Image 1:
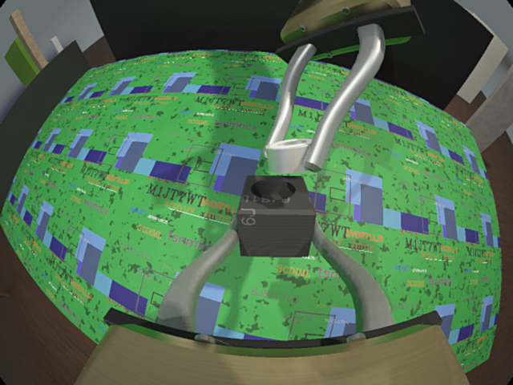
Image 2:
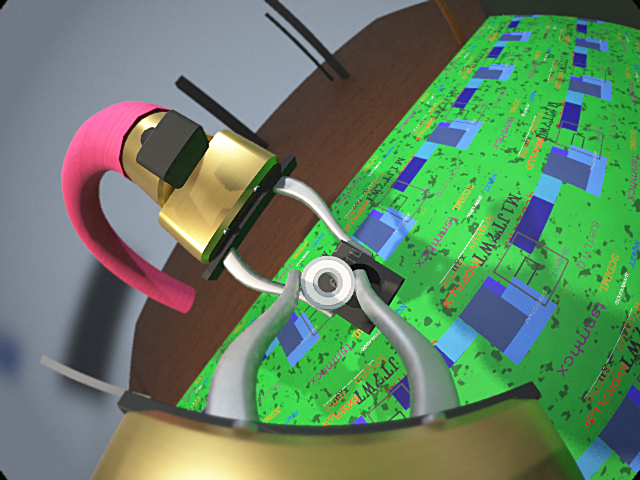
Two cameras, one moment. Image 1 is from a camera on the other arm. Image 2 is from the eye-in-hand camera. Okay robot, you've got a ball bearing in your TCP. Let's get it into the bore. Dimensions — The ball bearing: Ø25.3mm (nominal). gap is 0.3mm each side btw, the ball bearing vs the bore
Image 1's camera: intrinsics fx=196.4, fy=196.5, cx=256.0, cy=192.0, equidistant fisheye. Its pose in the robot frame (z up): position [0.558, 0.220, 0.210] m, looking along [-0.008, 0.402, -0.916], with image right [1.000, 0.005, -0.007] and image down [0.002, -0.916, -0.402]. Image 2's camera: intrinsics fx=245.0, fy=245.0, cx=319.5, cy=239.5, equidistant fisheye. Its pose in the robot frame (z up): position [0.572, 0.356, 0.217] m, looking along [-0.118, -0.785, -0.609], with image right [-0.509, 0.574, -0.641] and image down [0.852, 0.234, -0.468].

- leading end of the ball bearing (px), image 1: (295, 164)
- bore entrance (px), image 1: (273, 188)
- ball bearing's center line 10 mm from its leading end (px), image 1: (292, 144)
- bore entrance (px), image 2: (359, 285)
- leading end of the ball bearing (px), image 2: (326, 285)
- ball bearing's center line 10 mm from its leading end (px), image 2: (328, 282)
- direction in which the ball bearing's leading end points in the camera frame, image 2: [-0.04, 0.32, 0.95]
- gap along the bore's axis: 19.4 mm
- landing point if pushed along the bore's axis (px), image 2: (330, 287)
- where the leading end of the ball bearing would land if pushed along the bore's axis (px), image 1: (292, 200)

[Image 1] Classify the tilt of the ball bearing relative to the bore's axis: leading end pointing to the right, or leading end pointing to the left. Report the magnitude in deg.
right, 11 deg

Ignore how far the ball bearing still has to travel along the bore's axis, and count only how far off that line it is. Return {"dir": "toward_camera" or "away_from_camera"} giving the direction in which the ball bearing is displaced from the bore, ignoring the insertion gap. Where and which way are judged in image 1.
{"dir": "toward_camera"}
